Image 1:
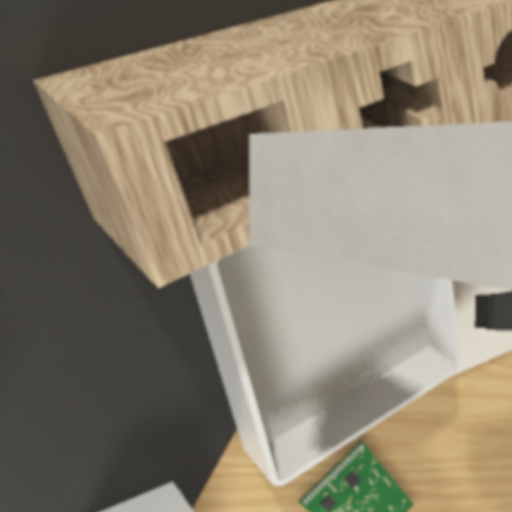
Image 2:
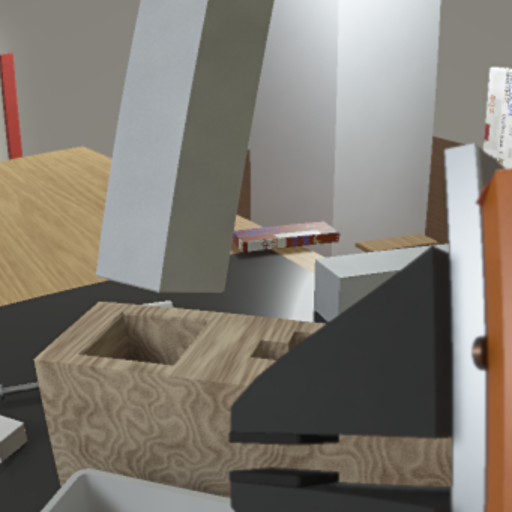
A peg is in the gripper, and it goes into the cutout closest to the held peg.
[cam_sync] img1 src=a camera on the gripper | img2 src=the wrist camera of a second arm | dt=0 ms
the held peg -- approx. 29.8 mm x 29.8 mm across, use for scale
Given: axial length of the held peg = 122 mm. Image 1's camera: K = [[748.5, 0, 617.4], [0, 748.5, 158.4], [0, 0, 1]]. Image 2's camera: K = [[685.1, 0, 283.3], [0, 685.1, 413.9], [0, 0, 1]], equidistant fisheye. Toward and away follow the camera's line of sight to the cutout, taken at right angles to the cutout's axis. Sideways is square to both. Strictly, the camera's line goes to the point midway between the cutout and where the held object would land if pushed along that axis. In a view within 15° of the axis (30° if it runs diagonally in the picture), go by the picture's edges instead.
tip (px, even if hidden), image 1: (302, 188)
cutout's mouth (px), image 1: (244, 171)
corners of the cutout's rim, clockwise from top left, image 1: (166, 142), (285, 101), (310, 196), (202, 244)
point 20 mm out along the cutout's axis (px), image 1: (277, 195)
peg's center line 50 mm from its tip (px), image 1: (404, 193)
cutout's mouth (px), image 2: (146, 336)
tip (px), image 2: (159, 284)
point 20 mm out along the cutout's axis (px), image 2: (141, 281)
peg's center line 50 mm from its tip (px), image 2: (183, 131)
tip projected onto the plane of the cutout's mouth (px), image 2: (164, 339)
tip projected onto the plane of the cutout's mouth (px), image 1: (269, 165)
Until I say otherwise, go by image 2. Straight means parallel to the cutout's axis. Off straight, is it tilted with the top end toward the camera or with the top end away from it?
Top away
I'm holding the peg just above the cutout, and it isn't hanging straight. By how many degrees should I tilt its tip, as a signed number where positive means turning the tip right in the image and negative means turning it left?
12°
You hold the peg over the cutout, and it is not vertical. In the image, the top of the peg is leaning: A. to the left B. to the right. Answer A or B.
B
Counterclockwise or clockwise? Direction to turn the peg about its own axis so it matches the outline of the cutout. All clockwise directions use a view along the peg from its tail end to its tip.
counterclockwise
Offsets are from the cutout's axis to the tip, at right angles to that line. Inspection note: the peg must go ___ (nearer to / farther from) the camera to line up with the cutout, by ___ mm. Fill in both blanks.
Farther from, 4.0 mm
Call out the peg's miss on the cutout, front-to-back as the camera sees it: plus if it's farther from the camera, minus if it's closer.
-4.0 mm
